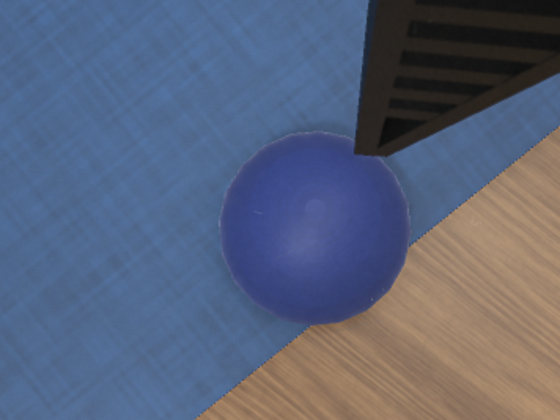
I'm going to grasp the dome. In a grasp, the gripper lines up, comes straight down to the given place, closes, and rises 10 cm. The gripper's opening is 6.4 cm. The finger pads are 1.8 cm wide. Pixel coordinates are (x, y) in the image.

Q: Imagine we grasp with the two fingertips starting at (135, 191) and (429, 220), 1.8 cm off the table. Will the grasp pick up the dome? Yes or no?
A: No
